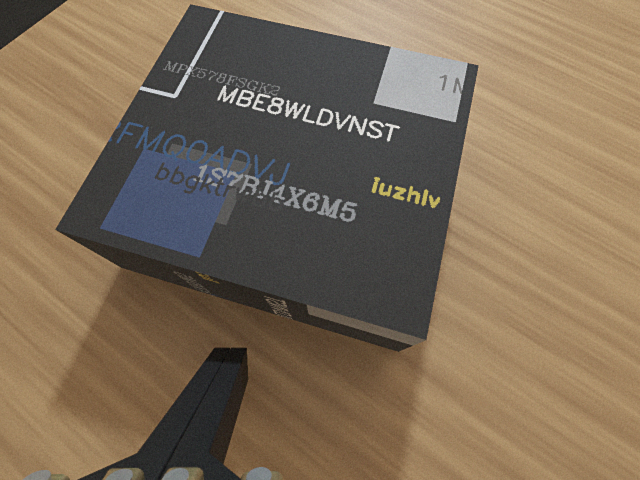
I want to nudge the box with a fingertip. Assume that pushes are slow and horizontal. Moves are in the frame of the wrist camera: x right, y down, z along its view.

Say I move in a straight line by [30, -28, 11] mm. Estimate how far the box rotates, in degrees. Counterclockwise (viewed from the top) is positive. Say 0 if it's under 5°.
14

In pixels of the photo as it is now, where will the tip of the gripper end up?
[318, 280]

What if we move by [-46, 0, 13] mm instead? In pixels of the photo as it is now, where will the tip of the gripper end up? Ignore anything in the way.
[118, 352]

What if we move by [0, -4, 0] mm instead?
[231, 351]

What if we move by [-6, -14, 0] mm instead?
[214, 325]
